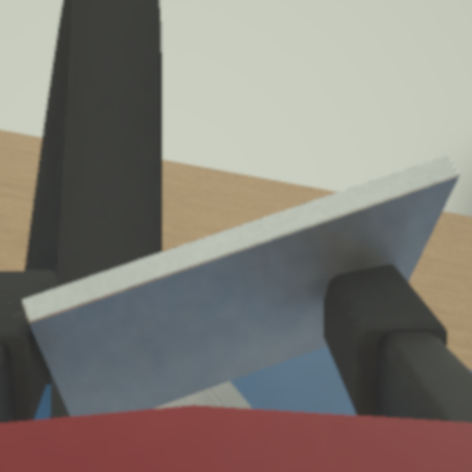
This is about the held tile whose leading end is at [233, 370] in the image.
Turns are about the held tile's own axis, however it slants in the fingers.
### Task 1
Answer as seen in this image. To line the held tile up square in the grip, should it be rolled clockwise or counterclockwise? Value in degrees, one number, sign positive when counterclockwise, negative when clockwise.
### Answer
-19.5
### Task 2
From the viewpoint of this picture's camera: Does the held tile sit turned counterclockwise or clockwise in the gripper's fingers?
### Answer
Counterclockwise
